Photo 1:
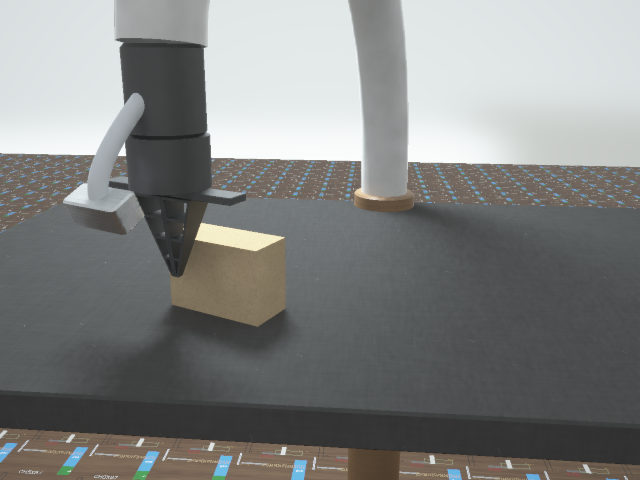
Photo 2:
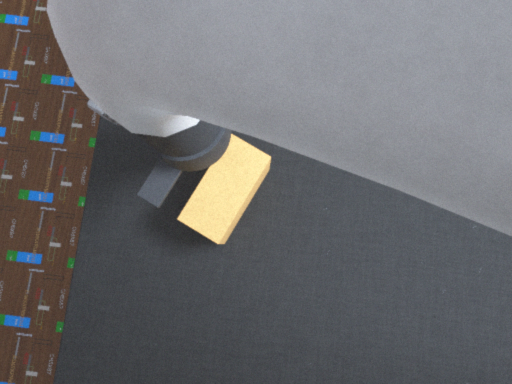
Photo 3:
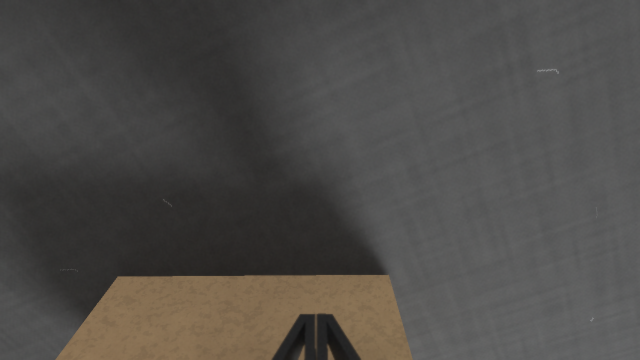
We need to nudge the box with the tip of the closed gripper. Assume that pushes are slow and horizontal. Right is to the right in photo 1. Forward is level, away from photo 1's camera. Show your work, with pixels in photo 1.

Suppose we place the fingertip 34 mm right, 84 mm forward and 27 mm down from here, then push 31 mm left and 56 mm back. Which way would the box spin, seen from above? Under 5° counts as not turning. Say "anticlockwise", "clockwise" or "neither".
Center of mass: [227, 271]
Path: [232, 271] to [190, 292]
Looking along the push, its line passes 32 mm right of the center of mass.
Pushing on the right turns it counterclockwise.
Answer: anticlockwise
